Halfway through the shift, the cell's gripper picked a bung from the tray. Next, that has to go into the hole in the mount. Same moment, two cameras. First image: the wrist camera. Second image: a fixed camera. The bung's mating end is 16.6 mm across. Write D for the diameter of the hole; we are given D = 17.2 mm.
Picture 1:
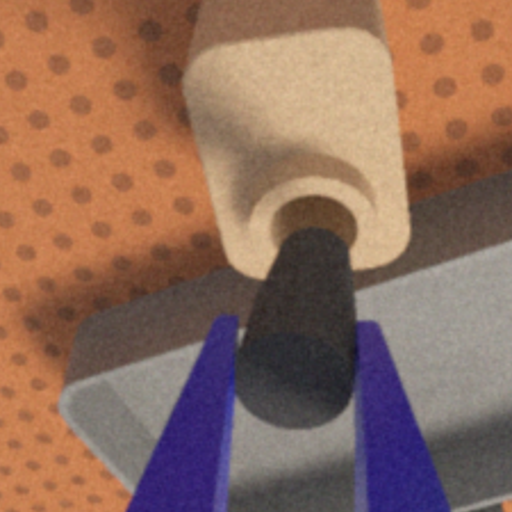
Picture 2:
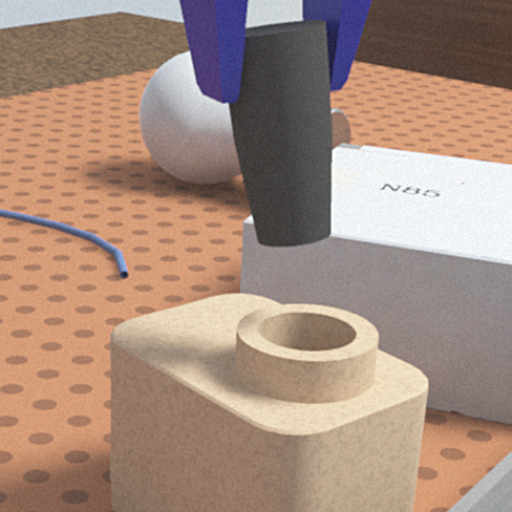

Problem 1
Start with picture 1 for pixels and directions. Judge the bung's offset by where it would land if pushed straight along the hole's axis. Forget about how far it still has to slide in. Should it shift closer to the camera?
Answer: No
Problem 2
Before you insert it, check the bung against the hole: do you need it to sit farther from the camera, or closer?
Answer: Farther
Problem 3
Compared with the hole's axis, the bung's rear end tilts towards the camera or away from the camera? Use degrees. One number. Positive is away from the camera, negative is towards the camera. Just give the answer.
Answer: -9
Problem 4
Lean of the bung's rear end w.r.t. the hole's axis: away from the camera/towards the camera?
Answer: Towards
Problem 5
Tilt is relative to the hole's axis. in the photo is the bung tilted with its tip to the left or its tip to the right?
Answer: right
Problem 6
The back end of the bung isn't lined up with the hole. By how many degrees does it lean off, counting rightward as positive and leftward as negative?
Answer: -6°
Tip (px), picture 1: [314, 259]
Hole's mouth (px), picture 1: [313, 231]
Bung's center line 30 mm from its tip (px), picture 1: [296, 362]
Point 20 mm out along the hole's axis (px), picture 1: [314, 301]
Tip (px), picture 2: [294, 236]
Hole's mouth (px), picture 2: [307, 331]
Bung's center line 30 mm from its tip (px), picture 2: [274, 59]
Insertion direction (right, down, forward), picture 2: [-0.03, 0.90, 0.43]
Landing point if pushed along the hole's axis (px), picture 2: [289, 319]
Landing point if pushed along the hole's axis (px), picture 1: [314, 206]
